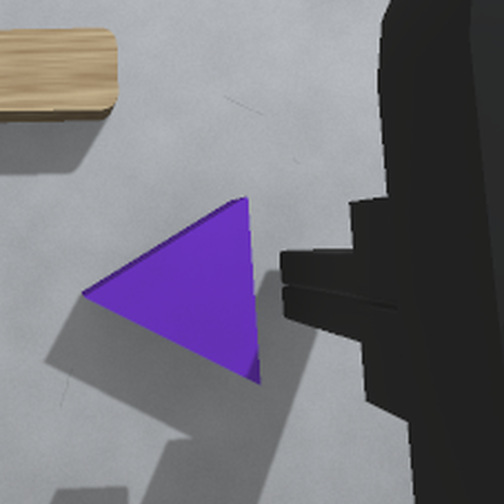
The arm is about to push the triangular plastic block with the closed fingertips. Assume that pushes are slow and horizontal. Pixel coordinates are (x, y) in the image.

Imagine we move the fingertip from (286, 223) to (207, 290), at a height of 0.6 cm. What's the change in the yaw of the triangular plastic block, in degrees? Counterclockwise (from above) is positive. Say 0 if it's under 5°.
0
